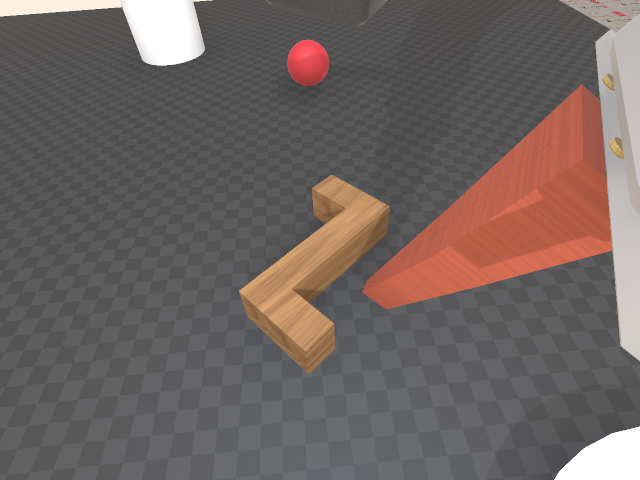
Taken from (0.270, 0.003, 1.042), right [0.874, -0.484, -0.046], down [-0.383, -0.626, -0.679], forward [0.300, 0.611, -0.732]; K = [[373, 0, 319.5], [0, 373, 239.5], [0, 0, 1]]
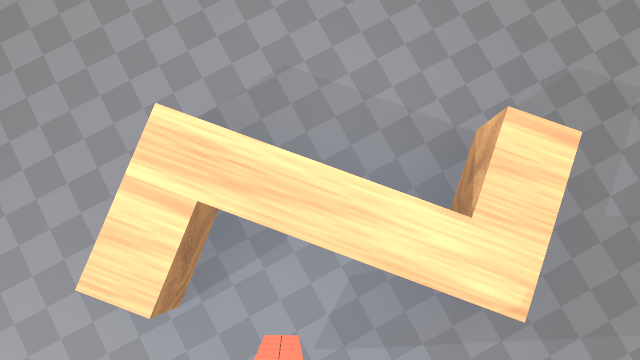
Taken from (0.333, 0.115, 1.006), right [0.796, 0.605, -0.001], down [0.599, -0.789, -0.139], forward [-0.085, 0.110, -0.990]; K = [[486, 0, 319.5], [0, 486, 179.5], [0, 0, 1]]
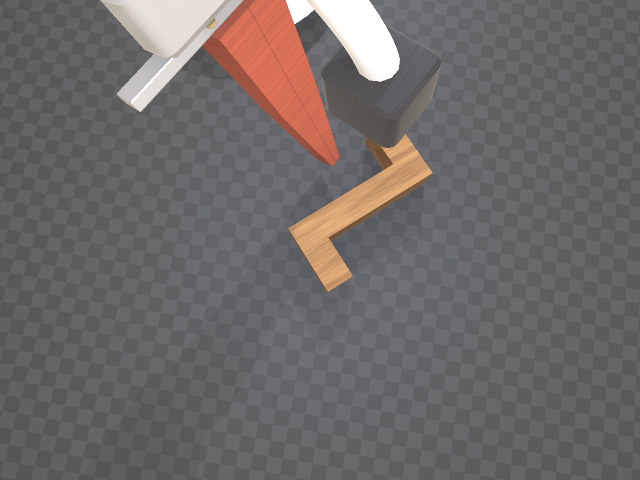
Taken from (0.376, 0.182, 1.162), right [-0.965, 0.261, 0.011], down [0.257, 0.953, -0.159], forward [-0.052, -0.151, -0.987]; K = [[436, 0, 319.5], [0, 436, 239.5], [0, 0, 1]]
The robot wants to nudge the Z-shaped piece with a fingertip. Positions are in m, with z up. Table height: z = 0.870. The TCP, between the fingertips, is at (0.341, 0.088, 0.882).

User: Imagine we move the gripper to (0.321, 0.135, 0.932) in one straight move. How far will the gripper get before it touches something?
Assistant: All the way

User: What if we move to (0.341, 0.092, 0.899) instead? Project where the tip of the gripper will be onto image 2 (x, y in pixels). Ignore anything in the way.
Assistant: (283, 358)
